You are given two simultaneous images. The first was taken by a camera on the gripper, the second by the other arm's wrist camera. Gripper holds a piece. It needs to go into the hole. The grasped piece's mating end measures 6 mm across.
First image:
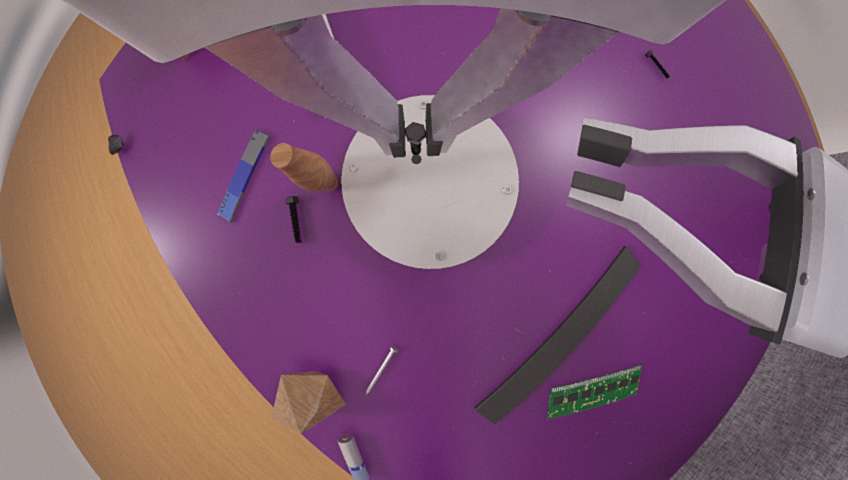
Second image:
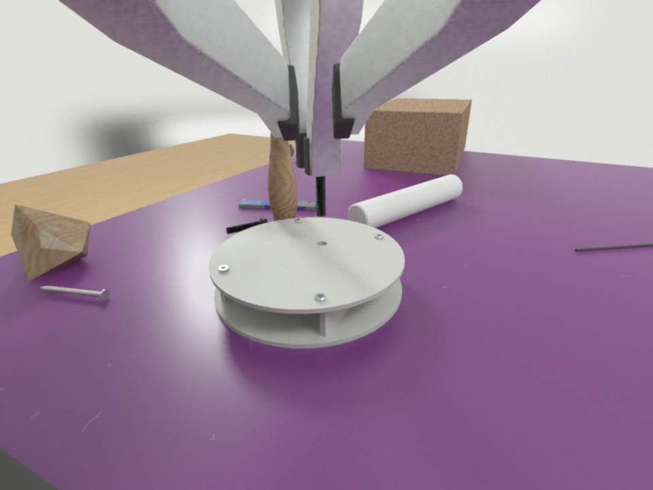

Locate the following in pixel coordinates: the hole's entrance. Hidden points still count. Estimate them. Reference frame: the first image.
(416, 159)

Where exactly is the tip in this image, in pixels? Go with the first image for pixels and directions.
(416, 150)

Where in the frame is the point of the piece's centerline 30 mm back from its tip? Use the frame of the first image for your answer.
(415, 134)

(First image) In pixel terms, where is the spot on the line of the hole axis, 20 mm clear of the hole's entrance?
(416, 150)

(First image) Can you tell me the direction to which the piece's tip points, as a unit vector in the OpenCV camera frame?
[-0.02, -0.02, 1.00]

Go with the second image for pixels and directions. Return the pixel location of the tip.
(321, 215)

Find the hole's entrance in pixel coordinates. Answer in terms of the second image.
(321, 243)

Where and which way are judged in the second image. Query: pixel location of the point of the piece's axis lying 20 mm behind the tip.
(320, 183)

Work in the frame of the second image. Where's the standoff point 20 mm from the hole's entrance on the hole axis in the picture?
(321, 213)

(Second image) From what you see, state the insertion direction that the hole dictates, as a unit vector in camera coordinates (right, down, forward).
[0.02, 0.90, 0.44]

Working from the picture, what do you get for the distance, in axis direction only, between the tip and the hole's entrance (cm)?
1.91 cm

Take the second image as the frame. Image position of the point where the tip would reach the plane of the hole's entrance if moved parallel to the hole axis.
(321, 243)

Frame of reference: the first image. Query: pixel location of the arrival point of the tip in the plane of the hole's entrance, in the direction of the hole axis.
(416, 158)
